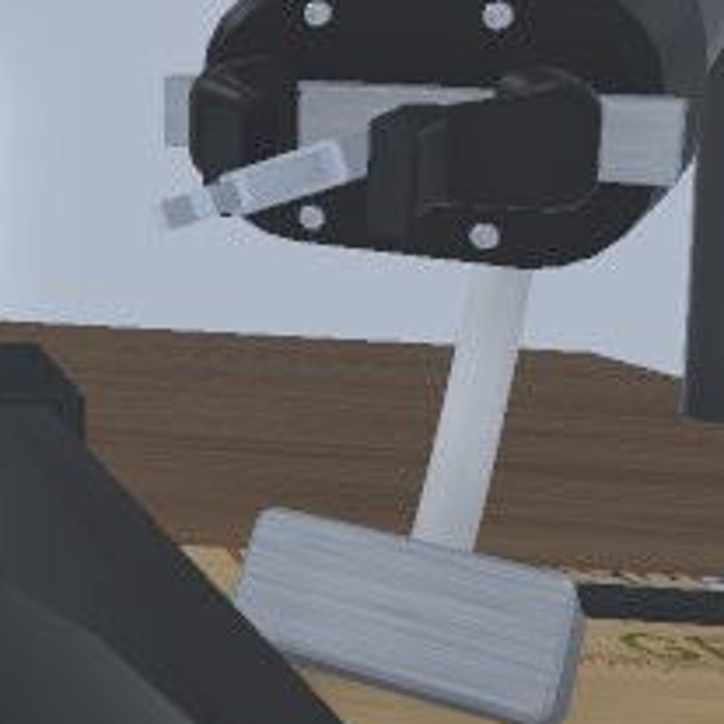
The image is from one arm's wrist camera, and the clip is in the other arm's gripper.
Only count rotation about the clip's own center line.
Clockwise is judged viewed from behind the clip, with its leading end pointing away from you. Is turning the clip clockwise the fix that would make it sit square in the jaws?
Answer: No

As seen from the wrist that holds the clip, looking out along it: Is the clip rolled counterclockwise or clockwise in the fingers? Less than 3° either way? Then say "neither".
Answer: Clockwise

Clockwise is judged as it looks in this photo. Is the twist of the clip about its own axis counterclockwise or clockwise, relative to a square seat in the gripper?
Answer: Counterclockwise

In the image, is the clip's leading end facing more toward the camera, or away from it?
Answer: Toward
